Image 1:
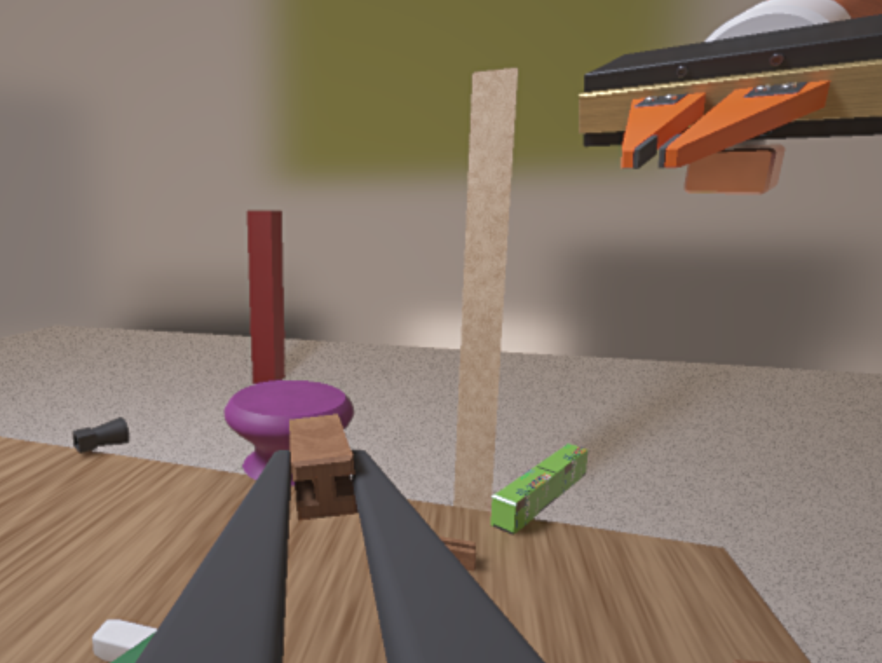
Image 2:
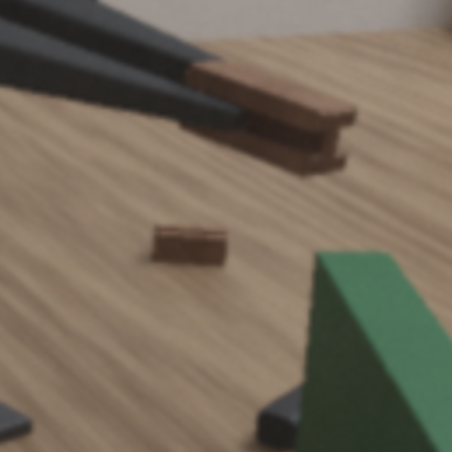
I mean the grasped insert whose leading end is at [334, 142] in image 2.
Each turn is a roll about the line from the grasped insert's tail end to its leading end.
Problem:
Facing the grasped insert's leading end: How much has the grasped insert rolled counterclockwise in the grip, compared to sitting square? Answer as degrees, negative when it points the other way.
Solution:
-5
